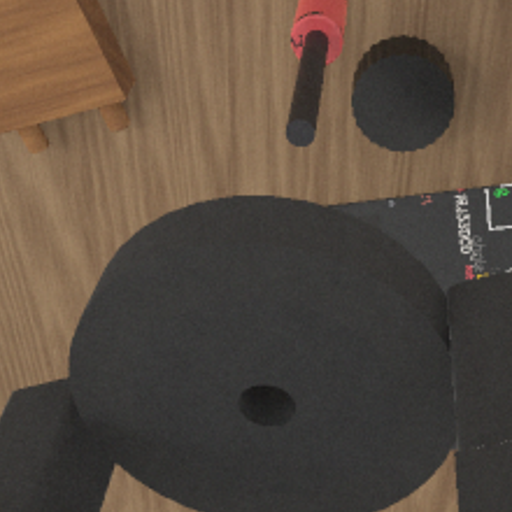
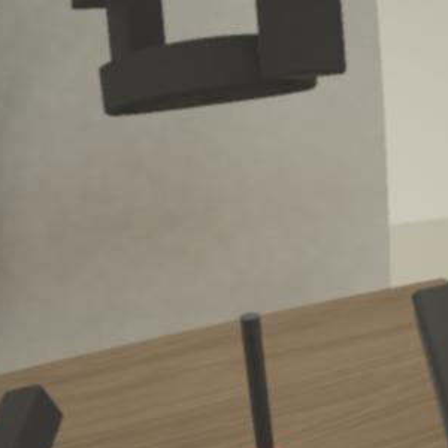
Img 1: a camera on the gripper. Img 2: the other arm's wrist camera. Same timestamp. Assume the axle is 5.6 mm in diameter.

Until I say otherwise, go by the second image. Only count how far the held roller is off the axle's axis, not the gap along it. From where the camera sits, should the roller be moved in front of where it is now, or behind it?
behind

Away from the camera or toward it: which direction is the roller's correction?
Away from the camera.

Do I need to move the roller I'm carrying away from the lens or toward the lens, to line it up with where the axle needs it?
I need to move it away from the lens.

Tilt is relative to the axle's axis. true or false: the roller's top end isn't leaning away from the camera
false

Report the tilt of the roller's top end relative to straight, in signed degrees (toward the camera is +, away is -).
-1.7°

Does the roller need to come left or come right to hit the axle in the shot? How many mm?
Right, 3.9 mm

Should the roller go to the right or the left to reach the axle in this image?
The right

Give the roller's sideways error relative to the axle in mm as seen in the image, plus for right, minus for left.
-3.9 mm
